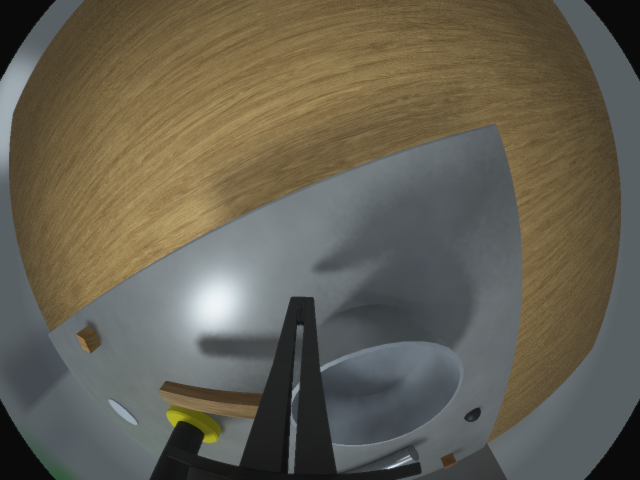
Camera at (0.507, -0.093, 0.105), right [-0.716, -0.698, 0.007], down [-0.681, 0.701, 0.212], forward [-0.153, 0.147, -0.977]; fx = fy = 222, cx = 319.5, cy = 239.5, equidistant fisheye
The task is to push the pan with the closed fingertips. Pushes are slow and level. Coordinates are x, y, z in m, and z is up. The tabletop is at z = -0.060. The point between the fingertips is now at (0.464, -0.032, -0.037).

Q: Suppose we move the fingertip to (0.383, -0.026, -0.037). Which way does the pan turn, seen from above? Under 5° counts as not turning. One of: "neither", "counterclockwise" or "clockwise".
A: clockwise

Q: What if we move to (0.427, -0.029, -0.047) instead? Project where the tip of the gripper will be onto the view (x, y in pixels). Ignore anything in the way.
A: (334, 323)
